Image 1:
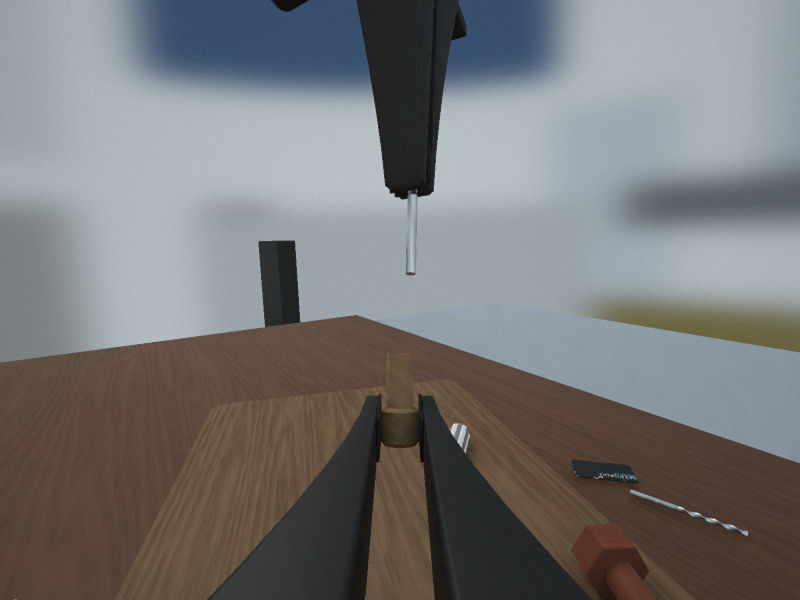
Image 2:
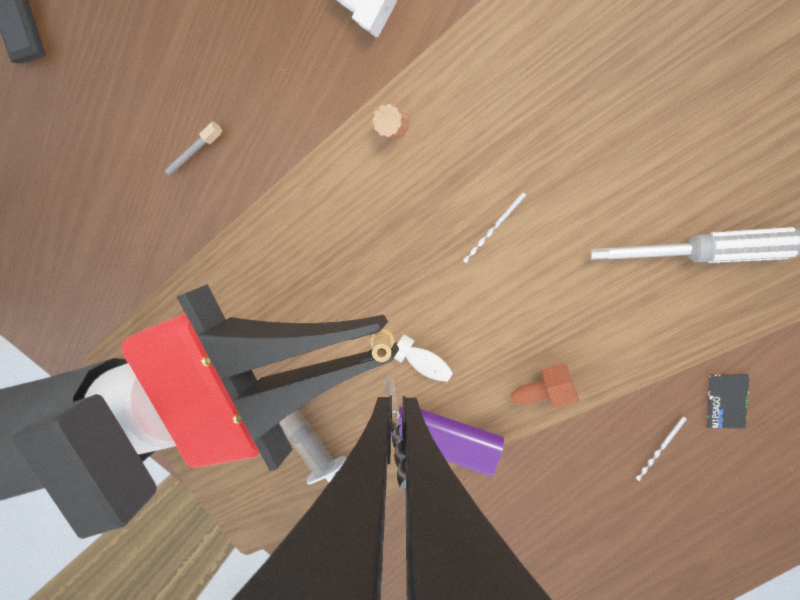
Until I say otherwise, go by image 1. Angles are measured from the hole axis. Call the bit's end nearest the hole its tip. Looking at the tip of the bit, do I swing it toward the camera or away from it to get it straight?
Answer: Away
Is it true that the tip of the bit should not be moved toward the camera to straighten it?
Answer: Yes
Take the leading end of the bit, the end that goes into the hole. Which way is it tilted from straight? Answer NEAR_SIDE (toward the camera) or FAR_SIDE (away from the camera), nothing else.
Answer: NEAR_SIDE
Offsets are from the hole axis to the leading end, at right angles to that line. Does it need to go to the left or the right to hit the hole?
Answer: left
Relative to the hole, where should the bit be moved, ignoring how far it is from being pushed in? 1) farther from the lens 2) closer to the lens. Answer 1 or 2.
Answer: 2
